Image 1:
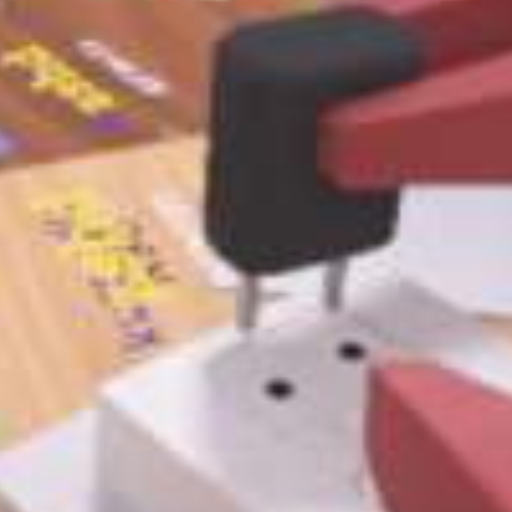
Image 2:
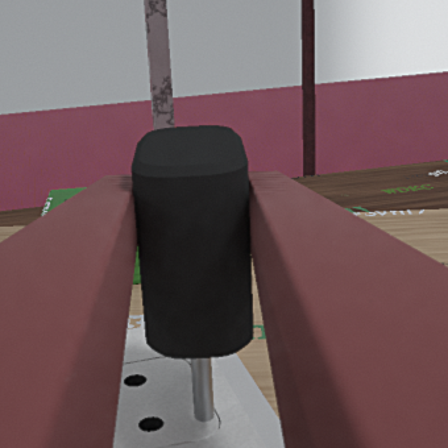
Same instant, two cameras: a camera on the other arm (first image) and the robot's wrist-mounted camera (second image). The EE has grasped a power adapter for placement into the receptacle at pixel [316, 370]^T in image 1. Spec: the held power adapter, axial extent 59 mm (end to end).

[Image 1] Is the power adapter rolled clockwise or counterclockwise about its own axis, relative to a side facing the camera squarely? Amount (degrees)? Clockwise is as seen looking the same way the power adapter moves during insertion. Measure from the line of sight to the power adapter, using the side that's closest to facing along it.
33° counterclockwise
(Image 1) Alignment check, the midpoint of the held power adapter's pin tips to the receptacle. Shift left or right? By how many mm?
7 mm right
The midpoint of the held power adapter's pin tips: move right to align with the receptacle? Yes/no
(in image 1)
Yes
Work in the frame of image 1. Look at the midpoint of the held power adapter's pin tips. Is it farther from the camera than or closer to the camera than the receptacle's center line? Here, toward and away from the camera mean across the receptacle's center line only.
Farther
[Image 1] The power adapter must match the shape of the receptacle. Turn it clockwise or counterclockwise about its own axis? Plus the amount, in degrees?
14° counterclockwise
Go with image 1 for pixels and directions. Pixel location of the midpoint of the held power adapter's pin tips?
[288, 317]
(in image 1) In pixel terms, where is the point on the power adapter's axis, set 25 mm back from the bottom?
[301, 207]
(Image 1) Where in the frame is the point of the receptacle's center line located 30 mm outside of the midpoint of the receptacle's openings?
[334, 236]
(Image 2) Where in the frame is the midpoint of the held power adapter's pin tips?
[203, 393]
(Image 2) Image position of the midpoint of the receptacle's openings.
[142, 401]
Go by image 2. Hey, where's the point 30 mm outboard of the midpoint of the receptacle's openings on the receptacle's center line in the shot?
[131, 283]
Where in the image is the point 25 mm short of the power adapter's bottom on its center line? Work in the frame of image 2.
[197, 293]
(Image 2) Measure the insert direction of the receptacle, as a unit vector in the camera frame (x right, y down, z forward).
[0.07, 0.95, 0.31]
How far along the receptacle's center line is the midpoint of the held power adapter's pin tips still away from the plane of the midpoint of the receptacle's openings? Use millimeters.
2 mm
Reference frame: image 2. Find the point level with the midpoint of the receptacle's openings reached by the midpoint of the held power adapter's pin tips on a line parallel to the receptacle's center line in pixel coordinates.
[204, 402]
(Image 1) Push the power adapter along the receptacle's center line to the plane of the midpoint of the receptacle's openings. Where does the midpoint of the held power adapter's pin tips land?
[287, 327]
